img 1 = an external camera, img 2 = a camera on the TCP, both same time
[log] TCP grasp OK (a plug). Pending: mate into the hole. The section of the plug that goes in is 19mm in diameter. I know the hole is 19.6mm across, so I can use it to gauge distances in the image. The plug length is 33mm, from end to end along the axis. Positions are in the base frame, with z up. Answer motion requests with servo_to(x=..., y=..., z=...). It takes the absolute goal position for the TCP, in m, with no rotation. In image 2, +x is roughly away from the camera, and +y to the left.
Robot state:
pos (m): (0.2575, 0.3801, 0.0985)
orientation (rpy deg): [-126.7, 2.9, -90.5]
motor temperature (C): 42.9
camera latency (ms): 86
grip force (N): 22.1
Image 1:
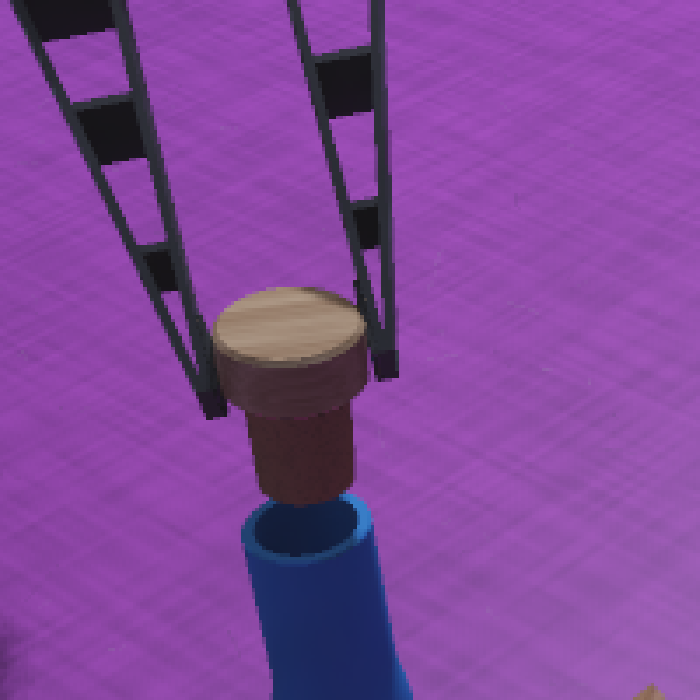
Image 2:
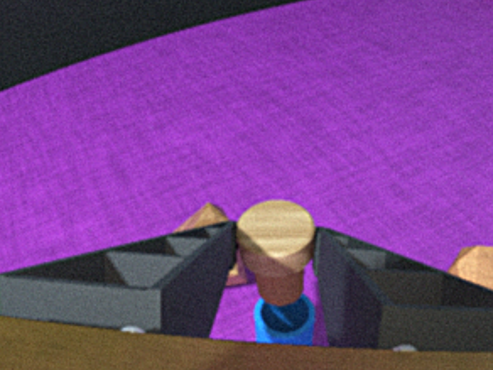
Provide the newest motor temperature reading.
42.9 C
